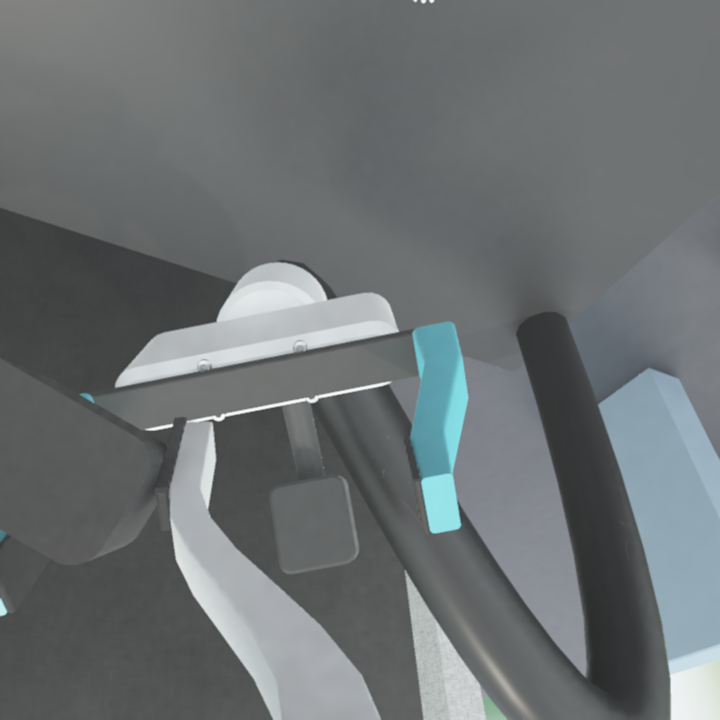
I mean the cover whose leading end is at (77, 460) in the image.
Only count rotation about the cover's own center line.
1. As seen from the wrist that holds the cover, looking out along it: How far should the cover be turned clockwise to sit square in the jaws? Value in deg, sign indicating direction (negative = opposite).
-31.3

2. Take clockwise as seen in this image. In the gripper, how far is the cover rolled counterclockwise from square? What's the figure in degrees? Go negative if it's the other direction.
-31.3
